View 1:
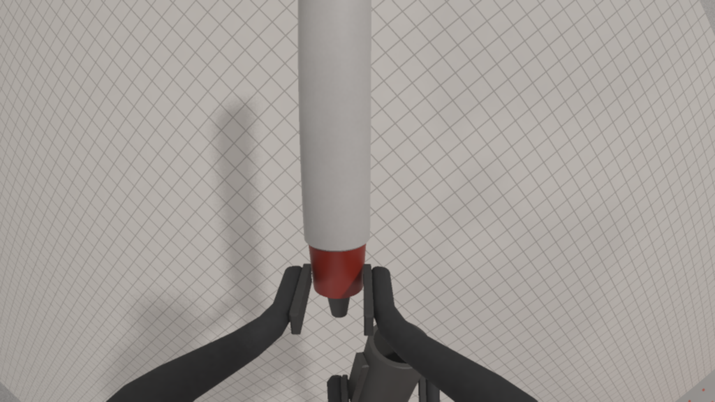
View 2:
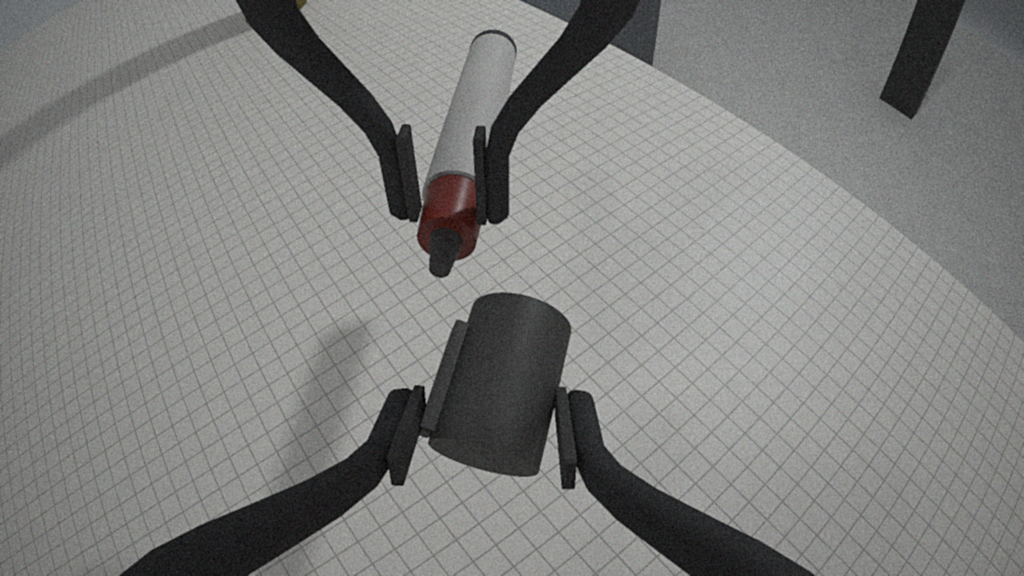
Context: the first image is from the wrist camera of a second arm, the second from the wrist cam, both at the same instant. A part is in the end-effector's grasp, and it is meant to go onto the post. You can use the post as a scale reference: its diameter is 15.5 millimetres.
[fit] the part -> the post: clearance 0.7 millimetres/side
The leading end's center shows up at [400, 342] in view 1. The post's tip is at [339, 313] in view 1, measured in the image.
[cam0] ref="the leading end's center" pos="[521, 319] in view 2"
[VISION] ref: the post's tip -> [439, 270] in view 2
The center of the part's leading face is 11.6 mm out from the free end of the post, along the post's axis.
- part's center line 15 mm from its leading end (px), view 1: [389, 370]
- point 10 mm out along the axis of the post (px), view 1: [340, 339]
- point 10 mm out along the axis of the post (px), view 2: [431, 306]
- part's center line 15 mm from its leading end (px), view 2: [502, 387]
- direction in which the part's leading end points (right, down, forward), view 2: [0.24, -0.82, 0.52]
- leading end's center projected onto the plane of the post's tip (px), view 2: [525, 277]
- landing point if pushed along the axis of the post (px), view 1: [402, 312]
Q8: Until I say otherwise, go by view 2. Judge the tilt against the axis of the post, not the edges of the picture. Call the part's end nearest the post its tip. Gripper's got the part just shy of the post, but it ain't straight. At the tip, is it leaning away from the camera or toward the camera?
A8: Toward
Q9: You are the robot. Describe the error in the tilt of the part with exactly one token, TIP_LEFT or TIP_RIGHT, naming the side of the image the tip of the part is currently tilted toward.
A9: TIP_RIGHT
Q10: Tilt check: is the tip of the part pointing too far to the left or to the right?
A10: right
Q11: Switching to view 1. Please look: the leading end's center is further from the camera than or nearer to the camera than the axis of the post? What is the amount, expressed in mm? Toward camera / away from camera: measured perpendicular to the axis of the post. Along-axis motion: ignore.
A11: 1.1 mm further
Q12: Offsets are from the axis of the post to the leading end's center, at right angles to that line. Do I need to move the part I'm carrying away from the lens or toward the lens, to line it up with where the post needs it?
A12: I need to move it toward the lens.
